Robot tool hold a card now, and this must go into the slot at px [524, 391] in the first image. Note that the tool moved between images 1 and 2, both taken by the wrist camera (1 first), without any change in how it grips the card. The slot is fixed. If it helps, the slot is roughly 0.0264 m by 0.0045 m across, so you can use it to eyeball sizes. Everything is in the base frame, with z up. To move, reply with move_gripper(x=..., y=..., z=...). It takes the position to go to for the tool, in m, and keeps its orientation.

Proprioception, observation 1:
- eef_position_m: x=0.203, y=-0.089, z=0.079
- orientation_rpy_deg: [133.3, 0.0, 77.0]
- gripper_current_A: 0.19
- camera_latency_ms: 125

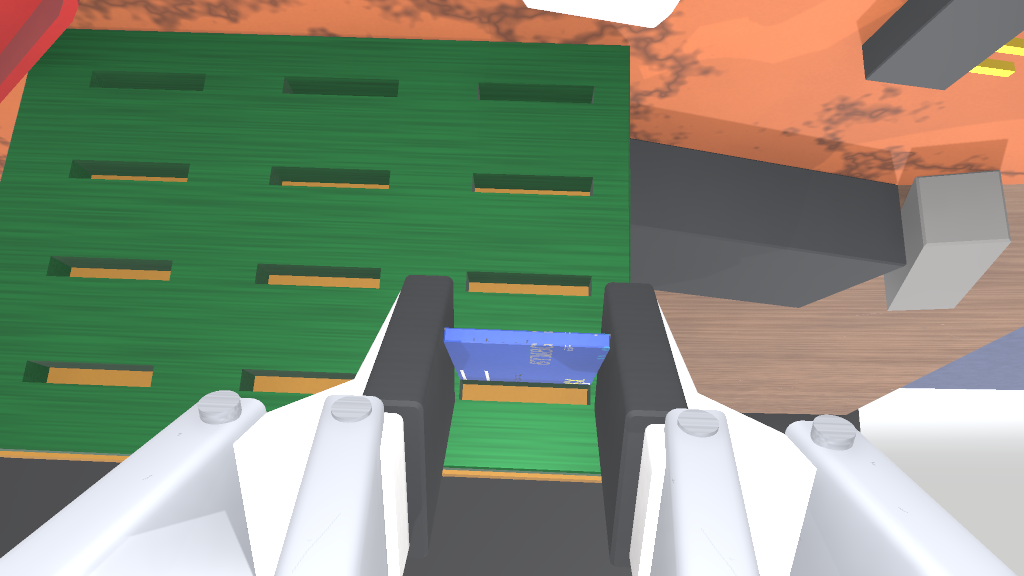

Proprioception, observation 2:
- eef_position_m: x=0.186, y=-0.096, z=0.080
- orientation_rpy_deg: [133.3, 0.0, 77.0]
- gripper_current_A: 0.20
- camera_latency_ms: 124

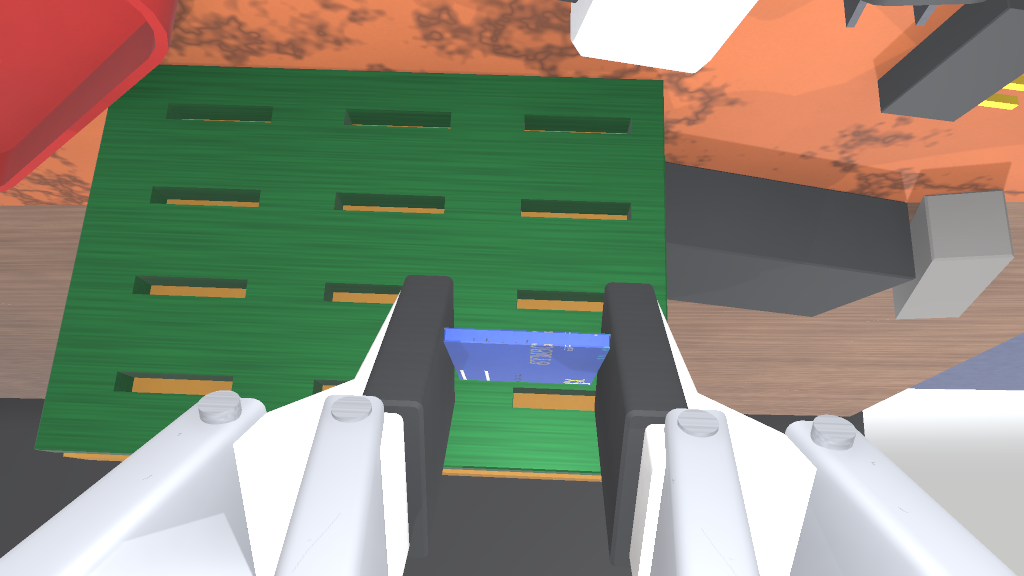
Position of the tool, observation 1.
x=0.203, y=-0.089, z=0.079

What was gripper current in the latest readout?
0.20 A

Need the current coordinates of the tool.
x=0.186, y=-0.096, z=0.080
